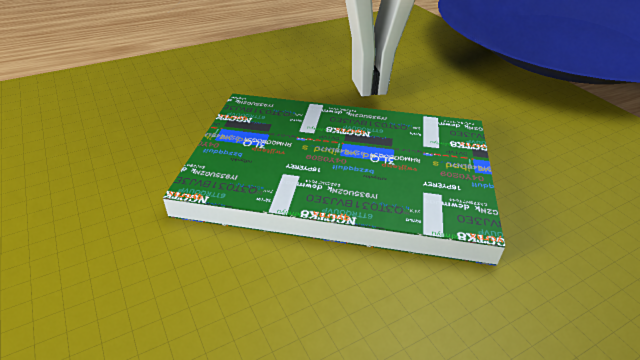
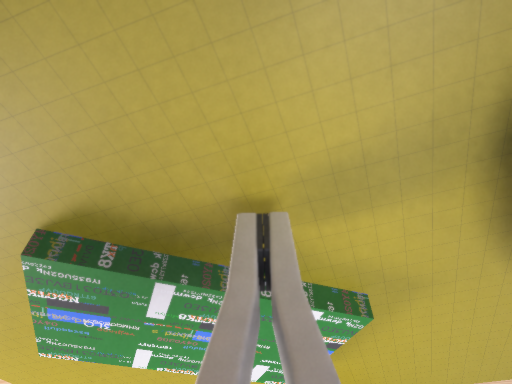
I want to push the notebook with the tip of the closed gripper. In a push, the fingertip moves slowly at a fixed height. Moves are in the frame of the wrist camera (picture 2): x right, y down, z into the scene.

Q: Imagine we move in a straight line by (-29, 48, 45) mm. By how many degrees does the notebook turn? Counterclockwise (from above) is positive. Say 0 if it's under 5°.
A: 0

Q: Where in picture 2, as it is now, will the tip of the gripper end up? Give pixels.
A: (202, 323)

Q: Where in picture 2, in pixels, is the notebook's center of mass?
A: (195, 326)

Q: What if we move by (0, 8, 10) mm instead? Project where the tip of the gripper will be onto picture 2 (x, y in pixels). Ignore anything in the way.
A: (262, 253)

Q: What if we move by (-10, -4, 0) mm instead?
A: (236, 223)

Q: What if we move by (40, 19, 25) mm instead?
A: (356, 272)
